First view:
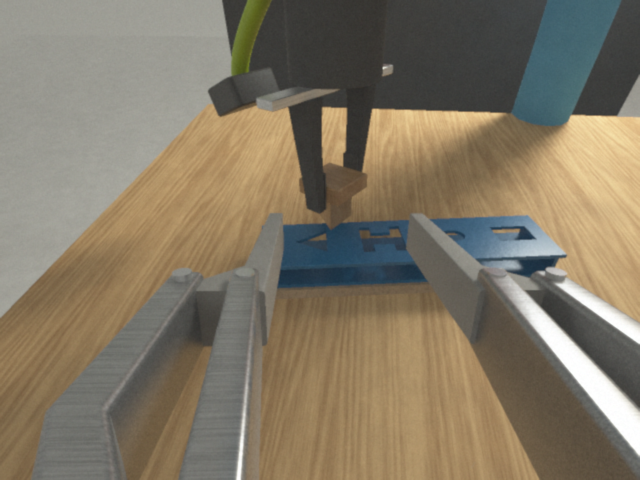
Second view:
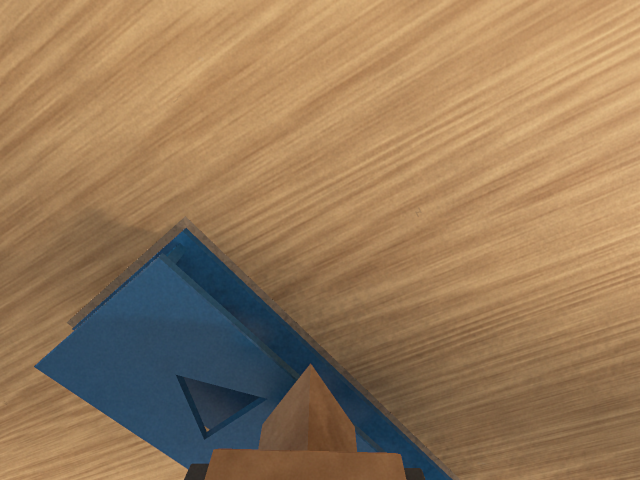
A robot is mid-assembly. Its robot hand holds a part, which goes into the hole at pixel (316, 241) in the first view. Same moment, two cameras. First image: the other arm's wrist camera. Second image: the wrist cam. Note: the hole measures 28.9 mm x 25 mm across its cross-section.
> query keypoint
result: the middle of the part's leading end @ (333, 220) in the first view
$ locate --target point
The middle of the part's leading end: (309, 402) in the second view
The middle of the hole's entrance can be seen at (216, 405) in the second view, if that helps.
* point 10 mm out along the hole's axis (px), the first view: (315, 230)
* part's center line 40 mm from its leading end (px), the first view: (333, 177)
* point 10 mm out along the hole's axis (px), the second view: (206, 434)
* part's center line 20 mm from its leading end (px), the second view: (307, 468)
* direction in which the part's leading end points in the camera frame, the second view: [0.00, -0.40, 0.92]
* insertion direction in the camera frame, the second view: [0.00, -0.40, 0.92]
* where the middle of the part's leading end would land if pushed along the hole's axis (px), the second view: (309, 395)
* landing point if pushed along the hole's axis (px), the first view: (333, 223)
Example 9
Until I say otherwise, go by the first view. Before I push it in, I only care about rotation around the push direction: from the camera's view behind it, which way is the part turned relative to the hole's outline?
Clockwise
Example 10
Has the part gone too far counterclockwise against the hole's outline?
No
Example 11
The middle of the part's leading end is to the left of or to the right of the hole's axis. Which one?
right
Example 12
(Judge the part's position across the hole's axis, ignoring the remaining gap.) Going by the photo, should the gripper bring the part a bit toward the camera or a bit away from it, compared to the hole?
A bit toward the camera, 26 mm.
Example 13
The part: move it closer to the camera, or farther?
Closer
